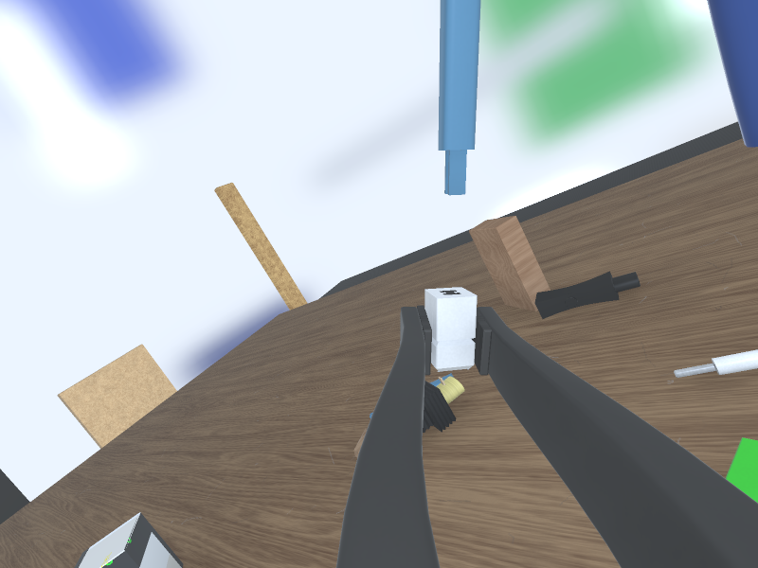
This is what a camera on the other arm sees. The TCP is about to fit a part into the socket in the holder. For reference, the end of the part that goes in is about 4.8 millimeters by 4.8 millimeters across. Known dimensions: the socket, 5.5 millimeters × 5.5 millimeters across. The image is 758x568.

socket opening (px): (450, 292)
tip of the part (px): (454, 194)
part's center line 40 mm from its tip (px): (459, 36)
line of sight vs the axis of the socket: 76.5°
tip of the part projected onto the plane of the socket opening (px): (452, 293)
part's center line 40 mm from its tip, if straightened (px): (458, 41)

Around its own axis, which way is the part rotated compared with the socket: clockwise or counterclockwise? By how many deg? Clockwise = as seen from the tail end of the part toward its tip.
Can't tell exactly from this view: somewhere between 17.0° clockwise and 11.0° counterclockwise. I'd look again from closer, or from another side.

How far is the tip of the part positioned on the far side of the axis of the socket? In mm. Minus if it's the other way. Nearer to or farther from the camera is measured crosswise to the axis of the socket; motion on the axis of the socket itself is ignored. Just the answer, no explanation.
-2

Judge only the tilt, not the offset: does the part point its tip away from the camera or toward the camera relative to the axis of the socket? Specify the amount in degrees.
away, 6.1°

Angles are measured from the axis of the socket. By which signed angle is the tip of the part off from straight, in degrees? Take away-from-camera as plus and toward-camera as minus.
+6.1°

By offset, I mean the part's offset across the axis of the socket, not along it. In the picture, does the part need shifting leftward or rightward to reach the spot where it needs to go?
It needs shifting leftward.

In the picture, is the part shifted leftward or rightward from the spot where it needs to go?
It's shifted rightward.
